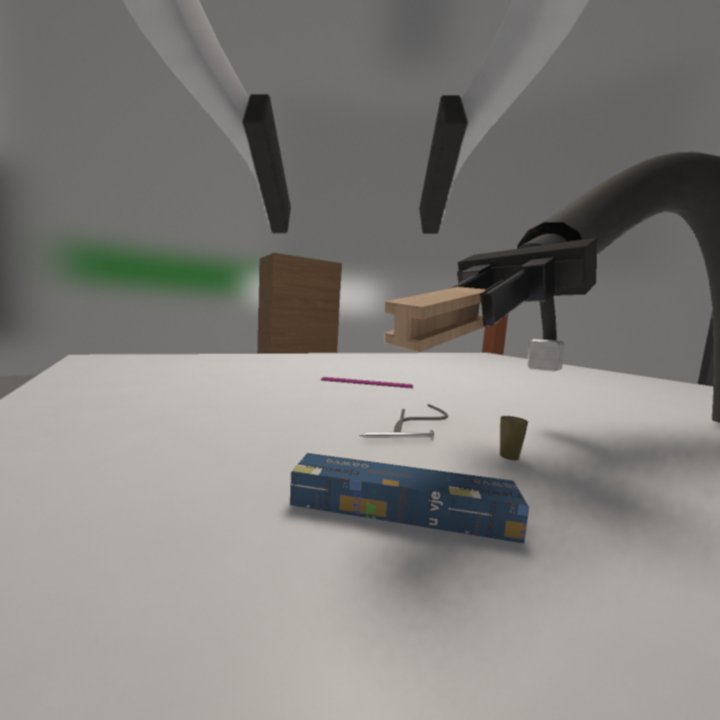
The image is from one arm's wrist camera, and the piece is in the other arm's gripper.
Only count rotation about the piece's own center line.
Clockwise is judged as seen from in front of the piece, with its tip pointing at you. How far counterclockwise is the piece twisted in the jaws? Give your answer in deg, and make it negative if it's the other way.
-8
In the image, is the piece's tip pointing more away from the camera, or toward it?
Toward
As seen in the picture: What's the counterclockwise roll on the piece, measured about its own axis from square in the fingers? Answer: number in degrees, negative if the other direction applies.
-8
